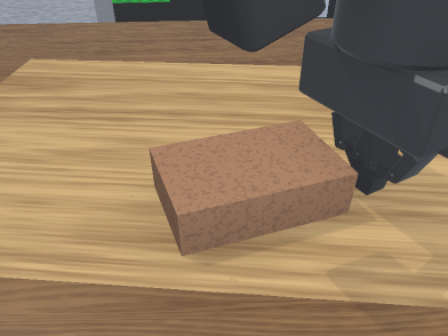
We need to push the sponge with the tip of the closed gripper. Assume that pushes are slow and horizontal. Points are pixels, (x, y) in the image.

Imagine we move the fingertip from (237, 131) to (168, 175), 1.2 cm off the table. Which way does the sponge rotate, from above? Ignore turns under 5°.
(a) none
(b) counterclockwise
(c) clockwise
b
